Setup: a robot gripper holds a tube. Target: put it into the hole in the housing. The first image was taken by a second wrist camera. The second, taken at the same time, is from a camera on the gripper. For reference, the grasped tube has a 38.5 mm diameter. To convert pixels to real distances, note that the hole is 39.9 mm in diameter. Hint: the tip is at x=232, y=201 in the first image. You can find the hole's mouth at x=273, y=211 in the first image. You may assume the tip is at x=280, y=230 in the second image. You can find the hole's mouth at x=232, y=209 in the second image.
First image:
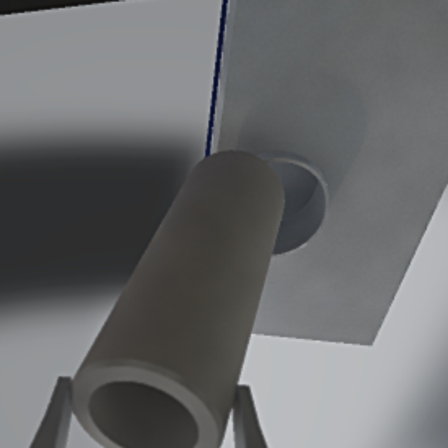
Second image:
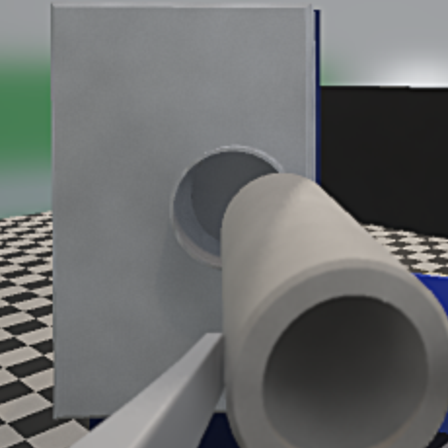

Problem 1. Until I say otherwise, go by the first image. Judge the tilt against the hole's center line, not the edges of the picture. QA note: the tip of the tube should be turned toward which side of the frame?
Left

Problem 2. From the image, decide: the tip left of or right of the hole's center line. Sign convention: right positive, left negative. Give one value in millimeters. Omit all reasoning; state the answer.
-15.0

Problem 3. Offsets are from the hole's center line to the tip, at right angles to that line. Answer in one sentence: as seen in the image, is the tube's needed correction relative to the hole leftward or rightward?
Its needed correction is rightward.

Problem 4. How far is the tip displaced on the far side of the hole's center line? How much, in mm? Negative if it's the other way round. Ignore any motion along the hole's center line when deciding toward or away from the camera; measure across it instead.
-9.6
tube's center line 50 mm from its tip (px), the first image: x=201, y=276
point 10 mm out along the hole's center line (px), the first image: x=274, y=224
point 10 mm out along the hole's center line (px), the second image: x=227, y=215
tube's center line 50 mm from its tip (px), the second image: x=299, y=273
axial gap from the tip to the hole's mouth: 6.2 mm
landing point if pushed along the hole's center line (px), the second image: x=282, y=226
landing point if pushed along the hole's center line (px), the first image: x=232, y=193

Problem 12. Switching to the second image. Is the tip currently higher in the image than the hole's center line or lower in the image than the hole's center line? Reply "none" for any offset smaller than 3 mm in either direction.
lower

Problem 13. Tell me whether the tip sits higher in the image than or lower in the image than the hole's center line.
lower
